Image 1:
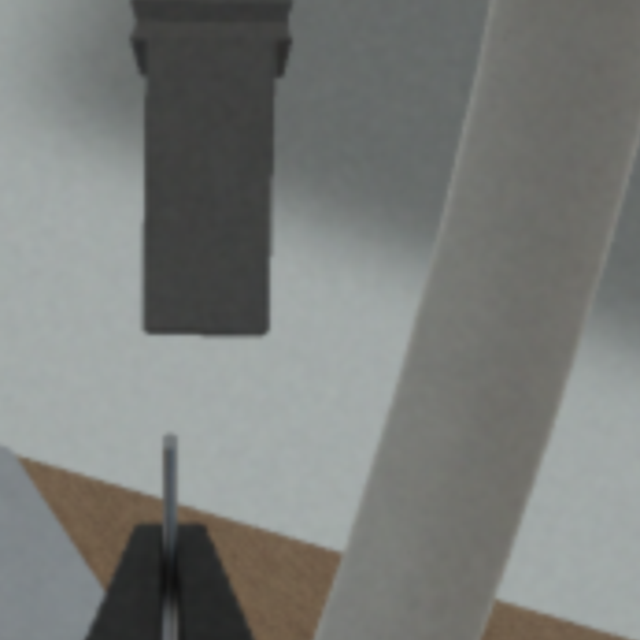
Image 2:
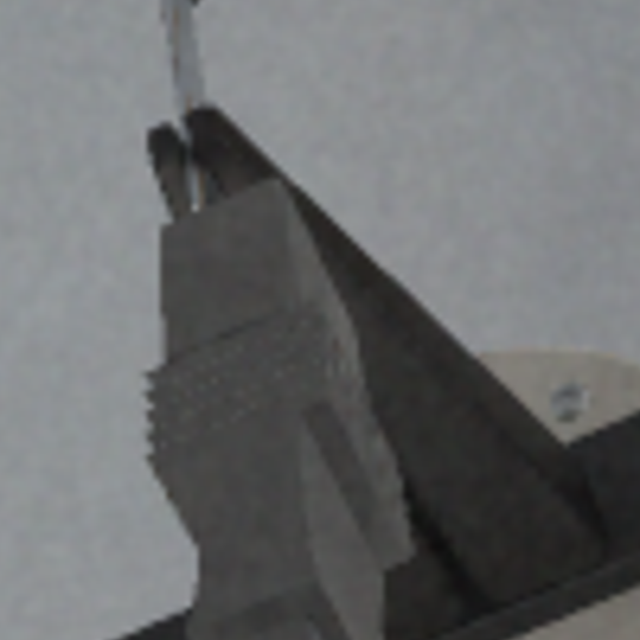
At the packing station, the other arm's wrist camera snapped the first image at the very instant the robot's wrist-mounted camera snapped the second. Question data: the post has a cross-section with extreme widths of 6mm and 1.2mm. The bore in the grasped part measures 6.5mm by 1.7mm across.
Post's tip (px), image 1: [169, 441]
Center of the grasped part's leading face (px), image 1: [206, 335]
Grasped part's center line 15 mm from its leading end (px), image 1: [209, 161]
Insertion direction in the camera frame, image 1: [0.00, 0.97, 0.24]
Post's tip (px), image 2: [213, 235]
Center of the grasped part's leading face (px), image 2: [258, 281]
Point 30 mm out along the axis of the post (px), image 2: [247, 452]
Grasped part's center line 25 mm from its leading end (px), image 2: [274, 429]
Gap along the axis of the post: 10 mm
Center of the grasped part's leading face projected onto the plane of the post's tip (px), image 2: [247, 218]
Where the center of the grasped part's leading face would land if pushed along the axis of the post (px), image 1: [205, 441]
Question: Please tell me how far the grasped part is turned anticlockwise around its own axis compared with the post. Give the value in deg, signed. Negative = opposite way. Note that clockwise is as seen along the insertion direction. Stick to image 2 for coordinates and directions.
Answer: -2
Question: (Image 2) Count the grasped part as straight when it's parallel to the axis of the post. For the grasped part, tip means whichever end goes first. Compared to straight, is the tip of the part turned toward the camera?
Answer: No
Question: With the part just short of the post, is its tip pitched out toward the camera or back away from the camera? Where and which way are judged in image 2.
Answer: Back away from the camera
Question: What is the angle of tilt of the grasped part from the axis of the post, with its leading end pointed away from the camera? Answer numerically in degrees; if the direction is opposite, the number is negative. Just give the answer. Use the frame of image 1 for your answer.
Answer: -9
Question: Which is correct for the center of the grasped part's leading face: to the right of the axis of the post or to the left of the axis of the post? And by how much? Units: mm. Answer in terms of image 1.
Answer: 3 mm right
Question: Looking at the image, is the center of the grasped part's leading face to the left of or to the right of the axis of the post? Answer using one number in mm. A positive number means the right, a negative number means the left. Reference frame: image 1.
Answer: 3
